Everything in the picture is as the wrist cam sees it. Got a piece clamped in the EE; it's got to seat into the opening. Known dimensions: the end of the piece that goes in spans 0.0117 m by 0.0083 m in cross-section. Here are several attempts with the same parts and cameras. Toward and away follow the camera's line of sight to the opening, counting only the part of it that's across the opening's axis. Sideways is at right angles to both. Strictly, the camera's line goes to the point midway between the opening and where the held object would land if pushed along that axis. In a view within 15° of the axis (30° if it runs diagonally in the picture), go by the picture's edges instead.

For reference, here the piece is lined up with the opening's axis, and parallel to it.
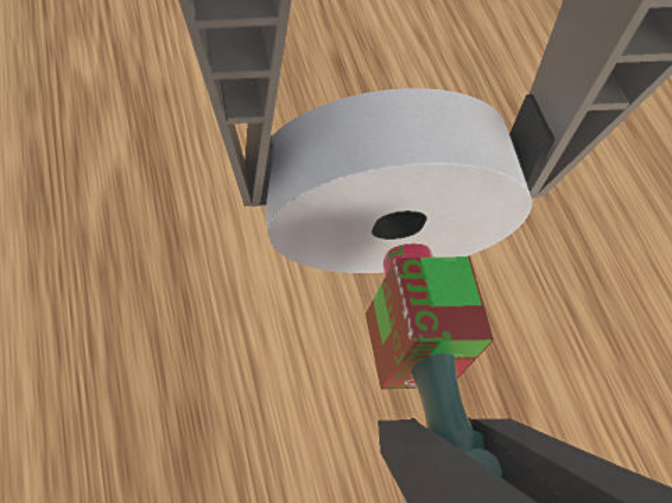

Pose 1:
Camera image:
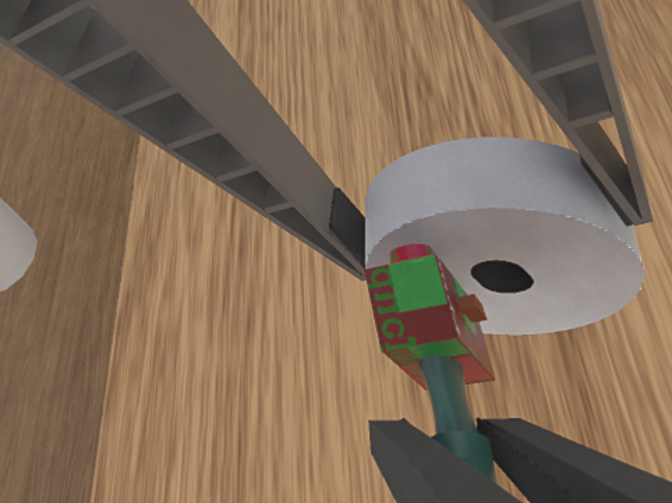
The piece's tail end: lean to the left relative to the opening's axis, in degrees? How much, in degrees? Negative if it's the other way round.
-10
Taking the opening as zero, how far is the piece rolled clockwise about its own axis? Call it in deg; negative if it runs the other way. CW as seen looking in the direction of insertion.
+12
